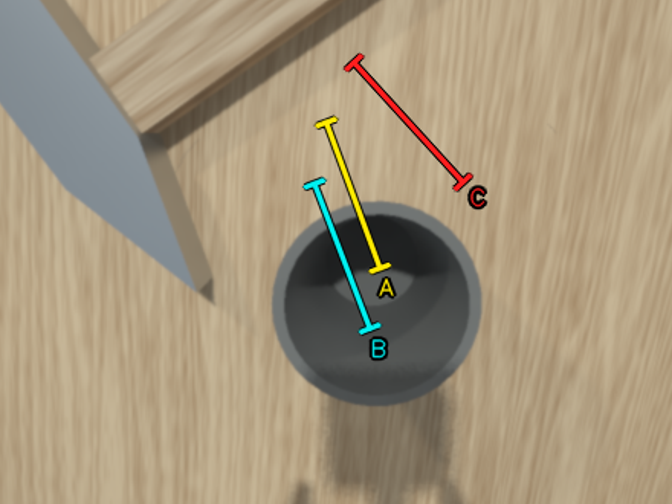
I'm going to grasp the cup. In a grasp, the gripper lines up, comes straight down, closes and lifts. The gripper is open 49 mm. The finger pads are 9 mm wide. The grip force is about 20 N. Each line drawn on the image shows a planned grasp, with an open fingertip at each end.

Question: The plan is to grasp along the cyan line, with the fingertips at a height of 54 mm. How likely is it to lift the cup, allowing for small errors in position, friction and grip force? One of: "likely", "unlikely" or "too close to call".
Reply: likely
